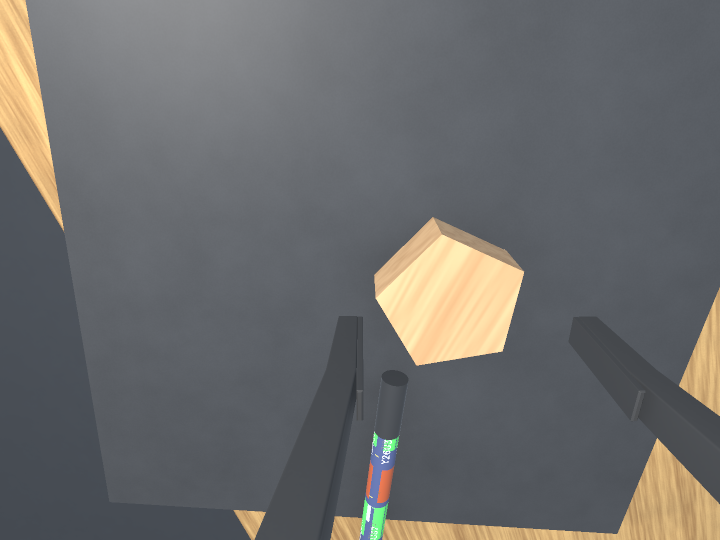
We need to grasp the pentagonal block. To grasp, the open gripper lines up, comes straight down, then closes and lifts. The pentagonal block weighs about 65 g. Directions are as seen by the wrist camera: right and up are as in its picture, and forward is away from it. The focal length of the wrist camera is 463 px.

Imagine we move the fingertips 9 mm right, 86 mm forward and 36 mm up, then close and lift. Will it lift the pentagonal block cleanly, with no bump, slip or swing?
No

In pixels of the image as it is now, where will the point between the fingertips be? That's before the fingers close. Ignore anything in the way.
(444, 236)

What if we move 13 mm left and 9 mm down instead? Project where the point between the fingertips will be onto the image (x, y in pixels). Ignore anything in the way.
(424, 357)

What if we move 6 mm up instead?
(467, 311)

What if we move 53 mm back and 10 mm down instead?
(524, 407)

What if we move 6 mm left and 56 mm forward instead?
(424, 314)

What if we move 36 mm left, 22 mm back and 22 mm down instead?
(354, 419)

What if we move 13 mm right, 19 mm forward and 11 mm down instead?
(488, 351)

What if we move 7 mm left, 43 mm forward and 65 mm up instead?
(425, 160)
